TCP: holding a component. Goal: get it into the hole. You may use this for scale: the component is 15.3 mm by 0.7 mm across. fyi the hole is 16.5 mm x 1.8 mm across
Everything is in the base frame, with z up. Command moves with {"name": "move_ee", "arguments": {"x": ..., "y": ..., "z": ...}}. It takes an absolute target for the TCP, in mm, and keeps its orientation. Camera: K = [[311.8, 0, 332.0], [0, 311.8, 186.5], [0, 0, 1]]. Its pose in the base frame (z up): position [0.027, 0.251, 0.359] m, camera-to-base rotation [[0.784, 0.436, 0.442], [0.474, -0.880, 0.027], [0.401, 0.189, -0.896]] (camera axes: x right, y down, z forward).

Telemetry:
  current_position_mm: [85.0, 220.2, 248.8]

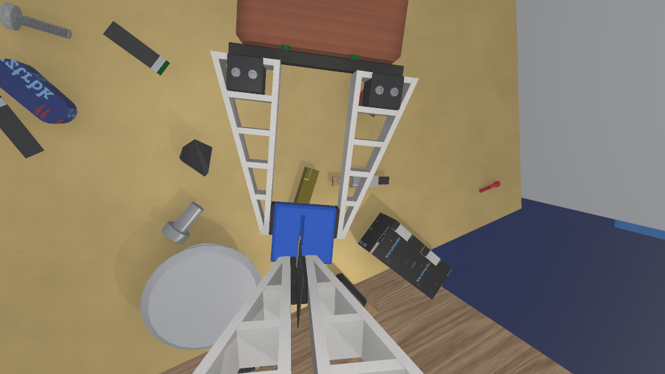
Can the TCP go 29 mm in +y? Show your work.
Now at [85.0, 220.2, 248.8]
Move by [0.0, 29.0, 0.0]
x: 85.0 + 0.0 = 85.0
y: 220.2 + 29.0 = 249.2
z: 248.8 + 0.0 = 248.8
Final answer: {"name": "move_ee", "arguments": {"x": 85.0, "y": 249.2, "z": 248.8}}
